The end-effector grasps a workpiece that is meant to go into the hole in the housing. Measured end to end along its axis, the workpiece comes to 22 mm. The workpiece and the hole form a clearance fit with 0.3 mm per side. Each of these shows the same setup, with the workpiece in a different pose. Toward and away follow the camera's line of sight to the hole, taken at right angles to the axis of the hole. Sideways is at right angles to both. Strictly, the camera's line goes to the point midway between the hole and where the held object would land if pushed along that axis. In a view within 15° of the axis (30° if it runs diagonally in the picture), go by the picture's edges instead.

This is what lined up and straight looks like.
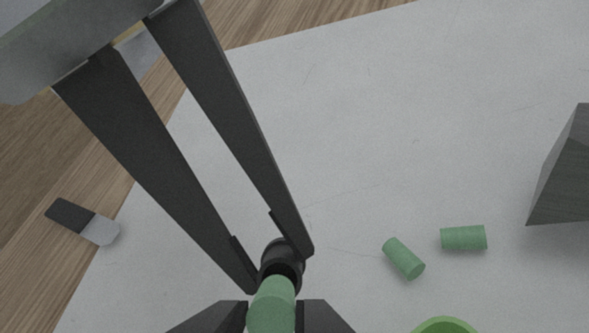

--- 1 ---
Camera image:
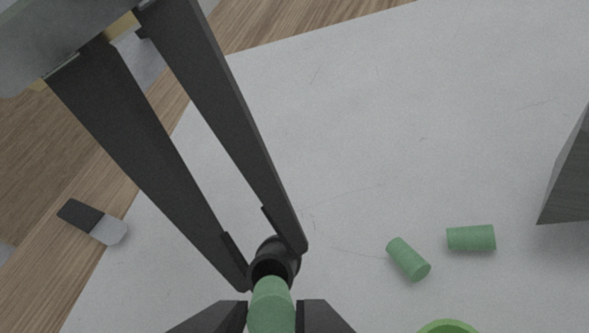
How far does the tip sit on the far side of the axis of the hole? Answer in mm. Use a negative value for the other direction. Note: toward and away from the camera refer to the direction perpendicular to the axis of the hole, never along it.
1.9
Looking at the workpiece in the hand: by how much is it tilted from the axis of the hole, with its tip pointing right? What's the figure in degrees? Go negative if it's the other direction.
-7
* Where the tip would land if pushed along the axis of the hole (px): (274, 285)

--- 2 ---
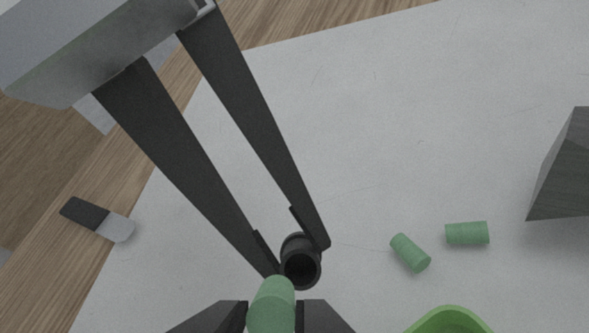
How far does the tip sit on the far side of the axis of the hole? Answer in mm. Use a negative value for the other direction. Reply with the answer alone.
1.5
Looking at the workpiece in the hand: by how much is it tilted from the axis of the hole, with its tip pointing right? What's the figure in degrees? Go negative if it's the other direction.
0
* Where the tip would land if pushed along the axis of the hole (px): (281, 271)

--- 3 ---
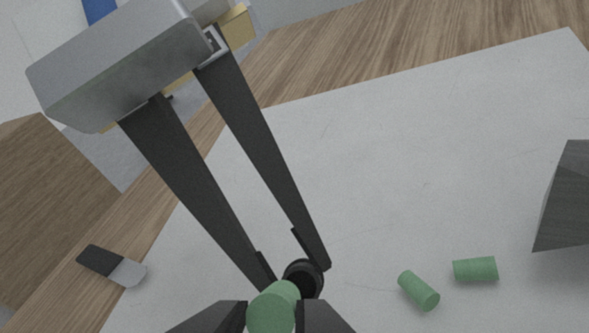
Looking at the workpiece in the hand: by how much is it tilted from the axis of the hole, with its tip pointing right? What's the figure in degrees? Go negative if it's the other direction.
3
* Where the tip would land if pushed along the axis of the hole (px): (290, 286)

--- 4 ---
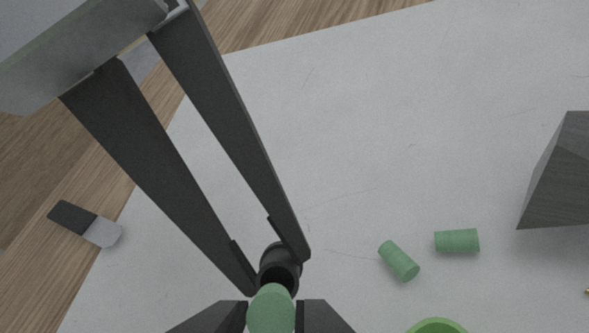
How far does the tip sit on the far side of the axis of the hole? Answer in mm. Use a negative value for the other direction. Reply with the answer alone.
0.0
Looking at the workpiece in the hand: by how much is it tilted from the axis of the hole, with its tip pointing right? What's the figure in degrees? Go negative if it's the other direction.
-1
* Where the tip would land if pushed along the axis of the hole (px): (277, 283)

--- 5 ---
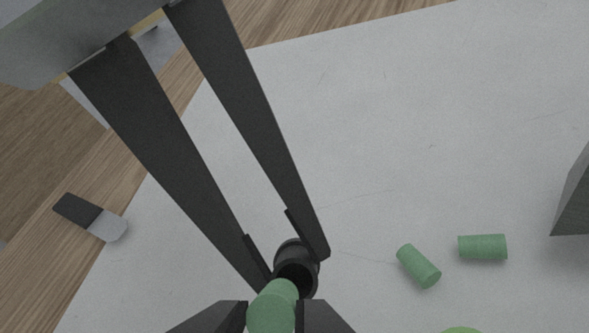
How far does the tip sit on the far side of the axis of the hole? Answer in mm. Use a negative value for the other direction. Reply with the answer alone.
3.2
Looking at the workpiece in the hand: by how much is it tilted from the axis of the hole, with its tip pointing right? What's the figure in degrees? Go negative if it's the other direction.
4
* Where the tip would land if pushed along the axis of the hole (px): (282, 289)

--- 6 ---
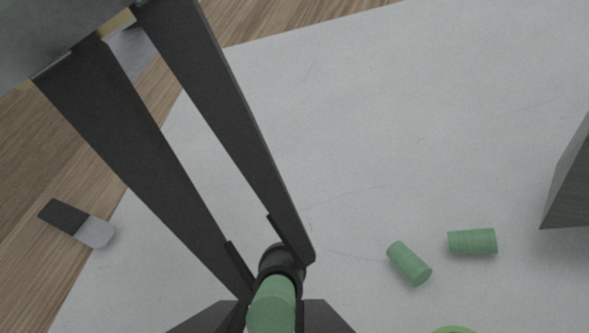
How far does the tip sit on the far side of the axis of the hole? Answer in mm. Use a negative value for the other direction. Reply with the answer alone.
-0.1
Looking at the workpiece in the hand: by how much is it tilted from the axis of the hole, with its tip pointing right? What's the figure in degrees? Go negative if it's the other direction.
0
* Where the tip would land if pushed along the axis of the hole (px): (277, 289)

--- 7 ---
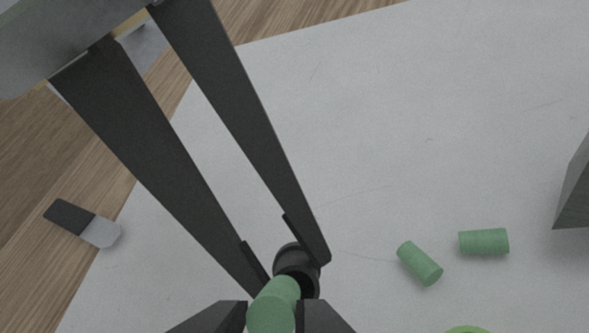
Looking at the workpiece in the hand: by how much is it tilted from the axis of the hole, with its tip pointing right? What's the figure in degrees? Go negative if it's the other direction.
6
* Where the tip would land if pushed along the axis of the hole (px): (283, 289)
